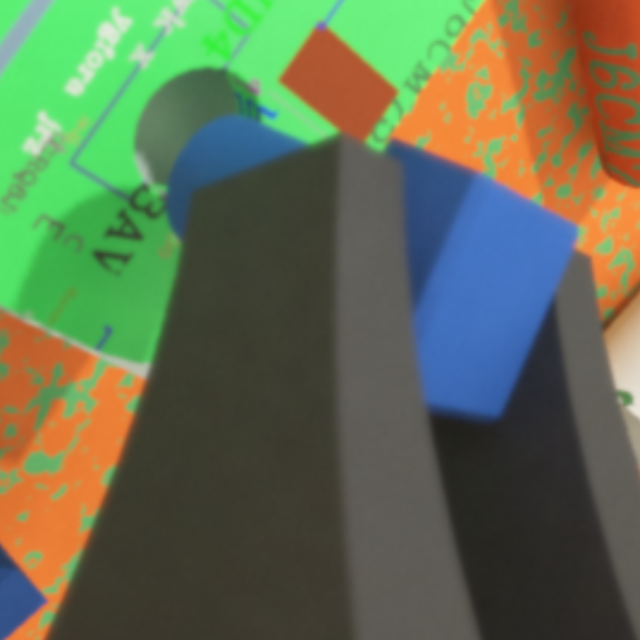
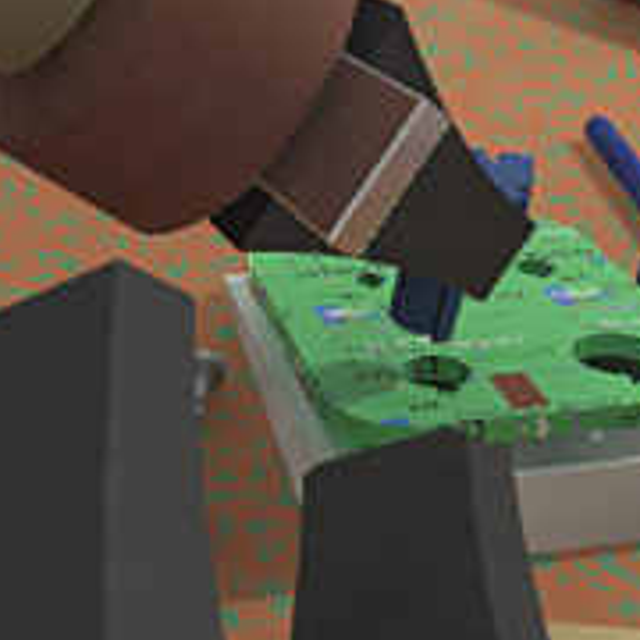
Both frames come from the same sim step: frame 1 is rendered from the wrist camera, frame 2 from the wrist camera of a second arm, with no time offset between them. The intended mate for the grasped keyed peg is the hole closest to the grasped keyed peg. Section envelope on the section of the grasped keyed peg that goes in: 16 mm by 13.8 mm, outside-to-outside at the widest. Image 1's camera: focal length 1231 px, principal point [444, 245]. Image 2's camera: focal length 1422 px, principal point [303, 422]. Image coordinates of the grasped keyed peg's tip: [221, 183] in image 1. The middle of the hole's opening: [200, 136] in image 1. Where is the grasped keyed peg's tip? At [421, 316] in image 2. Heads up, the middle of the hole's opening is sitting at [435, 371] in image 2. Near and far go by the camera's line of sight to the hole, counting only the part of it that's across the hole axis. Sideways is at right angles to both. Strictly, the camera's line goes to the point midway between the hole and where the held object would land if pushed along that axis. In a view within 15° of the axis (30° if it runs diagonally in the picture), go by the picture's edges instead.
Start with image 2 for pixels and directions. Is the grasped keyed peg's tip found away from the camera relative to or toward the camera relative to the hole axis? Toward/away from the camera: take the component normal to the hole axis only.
Away
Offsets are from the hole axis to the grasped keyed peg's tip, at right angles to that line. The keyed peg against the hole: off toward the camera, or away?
away
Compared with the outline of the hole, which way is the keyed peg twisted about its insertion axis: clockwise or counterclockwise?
It's twisted counterclockwise.
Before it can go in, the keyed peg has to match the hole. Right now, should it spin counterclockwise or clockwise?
clockwise
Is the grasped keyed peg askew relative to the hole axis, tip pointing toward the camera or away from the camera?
Away
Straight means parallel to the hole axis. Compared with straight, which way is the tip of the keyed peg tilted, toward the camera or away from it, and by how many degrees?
Away from the camera, 8°
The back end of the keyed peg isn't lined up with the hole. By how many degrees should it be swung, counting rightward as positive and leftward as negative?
-10°
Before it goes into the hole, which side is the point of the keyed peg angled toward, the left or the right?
It's angled toward the left.
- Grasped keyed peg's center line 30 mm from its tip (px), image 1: [465, 298]
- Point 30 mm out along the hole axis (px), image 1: [365, 243]
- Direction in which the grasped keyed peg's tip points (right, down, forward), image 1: [-0.78, -0.35, 0.53]
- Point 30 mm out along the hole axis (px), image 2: [444, 232]
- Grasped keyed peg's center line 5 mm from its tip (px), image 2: [427, 296]
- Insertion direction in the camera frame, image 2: [-0.02, 0.88, 0.48]
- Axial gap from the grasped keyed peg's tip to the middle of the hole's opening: 11 mm
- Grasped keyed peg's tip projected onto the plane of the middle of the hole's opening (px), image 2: [418, 366]
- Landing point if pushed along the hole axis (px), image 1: [168, 147]
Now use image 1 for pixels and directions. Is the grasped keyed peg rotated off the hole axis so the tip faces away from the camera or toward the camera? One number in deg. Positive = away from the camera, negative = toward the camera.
-11
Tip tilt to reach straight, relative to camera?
11° away from the camera.
